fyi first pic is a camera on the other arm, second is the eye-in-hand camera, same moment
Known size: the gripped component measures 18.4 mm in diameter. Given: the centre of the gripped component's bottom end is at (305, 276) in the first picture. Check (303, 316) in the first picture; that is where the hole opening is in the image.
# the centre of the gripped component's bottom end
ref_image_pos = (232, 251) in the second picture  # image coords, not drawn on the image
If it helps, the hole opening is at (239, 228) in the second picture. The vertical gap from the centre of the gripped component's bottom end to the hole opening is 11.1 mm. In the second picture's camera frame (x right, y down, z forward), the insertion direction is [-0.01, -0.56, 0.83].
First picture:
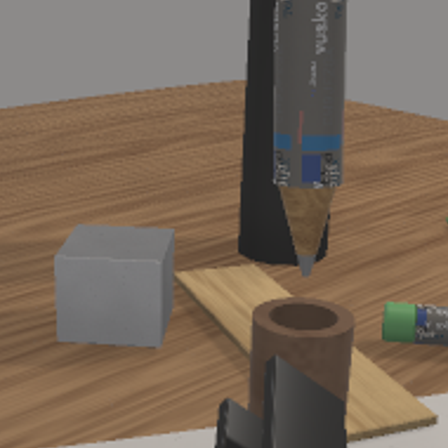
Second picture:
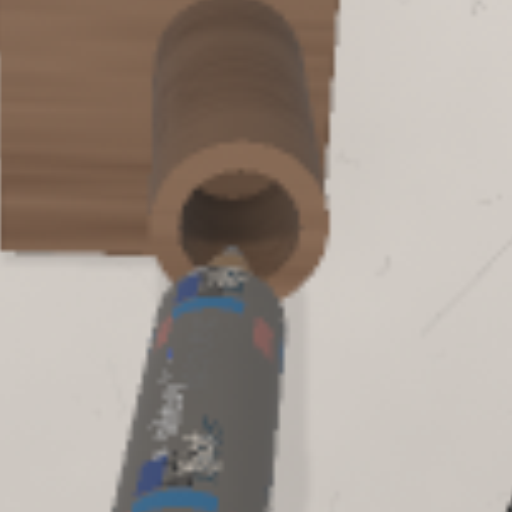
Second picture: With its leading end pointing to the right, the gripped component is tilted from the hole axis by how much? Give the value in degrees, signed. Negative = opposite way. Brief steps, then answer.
Leading end at (232, 251)
50 mm back along its center line: (207, 409)
If it were straight, that would be at (242, 415)
The difference has a component of 34.2 px to the left
At about 7.72 px/mm, that's 34.2 / 7.72 = 4.4 mm
Its tail end leans asin(4.4 / 50) = 5° that way, so its leading end points to the right
=> 5
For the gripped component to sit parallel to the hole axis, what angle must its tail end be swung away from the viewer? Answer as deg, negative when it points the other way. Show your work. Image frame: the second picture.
If it were straight, the gripped component would be seen about 25° from end-on
It's seen about 24° from end-on
Its tail end leans 25 - 24 = 1° toward the viewer, so its leading end points away from the viewer
=> 1
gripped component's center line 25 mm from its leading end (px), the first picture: (307, 185)
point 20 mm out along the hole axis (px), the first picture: (308, 247)
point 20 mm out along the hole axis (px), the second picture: (243, 284)
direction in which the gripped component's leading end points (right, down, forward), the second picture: [0.08, -0.54, 0.84]
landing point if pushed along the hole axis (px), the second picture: (230, 221)
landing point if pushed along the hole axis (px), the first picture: (303, 313)
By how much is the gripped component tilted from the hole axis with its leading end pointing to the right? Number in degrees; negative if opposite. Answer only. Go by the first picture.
3
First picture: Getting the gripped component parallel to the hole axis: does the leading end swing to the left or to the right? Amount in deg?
3° left
